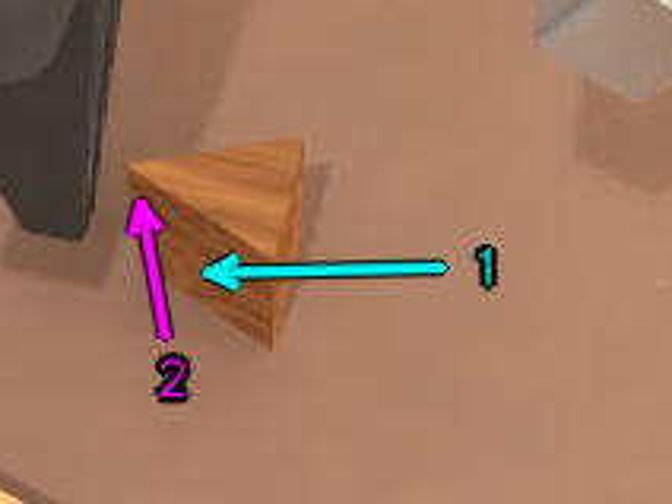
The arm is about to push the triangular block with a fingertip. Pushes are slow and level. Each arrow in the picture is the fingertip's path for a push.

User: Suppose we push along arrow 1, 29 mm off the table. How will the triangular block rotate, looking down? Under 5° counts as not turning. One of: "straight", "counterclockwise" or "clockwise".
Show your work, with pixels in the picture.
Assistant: The push goes from (442, 267) to (209, 273).
In the picture, it goes mostly left.
The center of mass is at (236, 236). Projected to the push's height, it's at (235, 211).
The push's line passes below the center of mass.
Pushing left, below the center of mass, turns it clockwise.
Answer: clockwise
